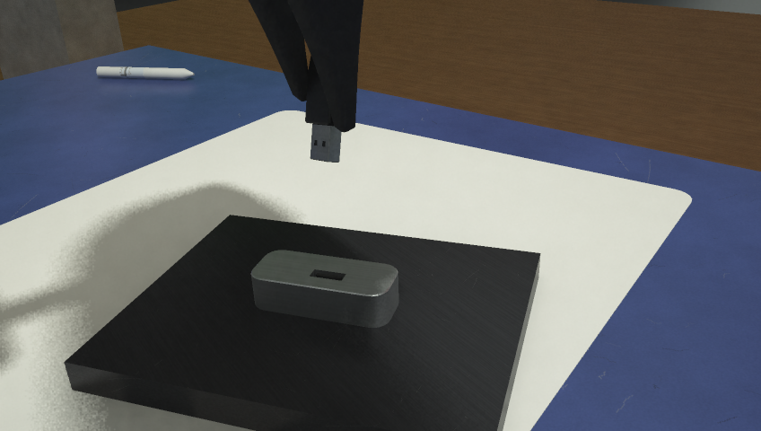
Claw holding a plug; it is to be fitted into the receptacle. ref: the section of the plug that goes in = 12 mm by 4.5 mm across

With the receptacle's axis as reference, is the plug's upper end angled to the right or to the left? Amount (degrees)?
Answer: Right, 8.2 deg
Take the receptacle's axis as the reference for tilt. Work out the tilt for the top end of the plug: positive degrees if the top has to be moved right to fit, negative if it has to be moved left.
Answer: -8.2°
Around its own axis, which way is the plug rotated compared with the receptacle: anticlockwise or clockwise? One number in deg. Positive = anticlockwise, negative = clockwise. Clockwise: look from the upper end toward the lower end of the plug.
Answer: -37.0
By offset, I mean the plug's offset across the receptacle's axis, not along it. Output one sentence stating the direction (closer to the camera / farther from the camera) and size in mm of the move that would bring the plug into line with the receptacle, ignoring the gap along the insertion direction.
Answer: Move it 4.1 mm closer to the camera.
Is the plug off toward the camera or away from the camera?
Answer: away from the camera
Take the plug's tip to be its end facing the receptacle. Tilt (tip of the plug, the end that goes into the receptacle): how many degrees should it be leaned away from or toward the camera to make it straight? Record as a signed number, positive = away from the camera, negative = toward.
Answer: 18.6°
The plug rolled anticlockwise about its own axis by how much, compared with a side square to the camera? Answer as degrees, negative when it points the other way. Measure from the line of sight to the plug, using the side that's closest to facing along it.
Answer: +31.0
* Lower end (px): (324, 160)
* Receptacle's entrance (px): (327, 275)
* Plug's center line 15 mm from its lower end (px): (327, 115)
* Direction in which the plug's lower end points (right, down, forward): [-0.08, 0.99, 0.13]
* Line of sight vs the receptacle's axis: 58.7 deg
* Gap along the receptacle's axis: 41.8 mm
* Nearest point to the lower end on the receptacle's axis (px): (318, 165)
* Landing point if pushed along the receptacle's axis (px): (332, 268)
